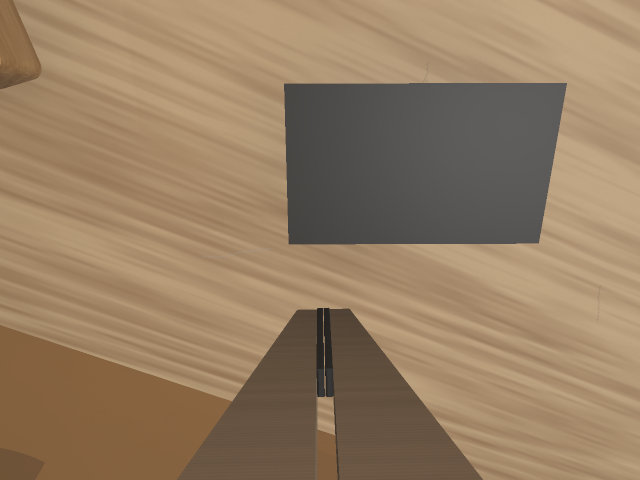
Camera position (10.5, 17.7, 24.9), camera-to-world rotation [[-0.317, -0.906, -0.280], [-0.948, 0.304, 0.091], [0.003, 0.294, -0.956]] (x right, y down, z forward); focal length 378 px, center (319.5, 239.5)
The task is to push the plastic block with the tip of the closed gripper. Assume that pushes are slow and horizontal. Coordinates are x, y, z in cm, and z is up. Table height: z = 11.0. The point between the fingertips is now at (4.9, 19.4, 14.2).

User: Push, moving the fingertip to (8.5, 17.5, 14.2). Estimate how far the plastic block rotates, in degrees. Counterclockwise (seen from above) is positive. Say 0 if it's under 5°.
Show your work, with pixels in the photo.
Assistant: The push goes from (323, 318) to (347, 190).
In the photo, it goes mostly up.
The center of mass is at (403, 161). Projected to the push's height, it's at (413, 165).
The push's line passes left of the center of mass.
Pushing up, left of the center of mass, turns it clockwise.
Answer: -14
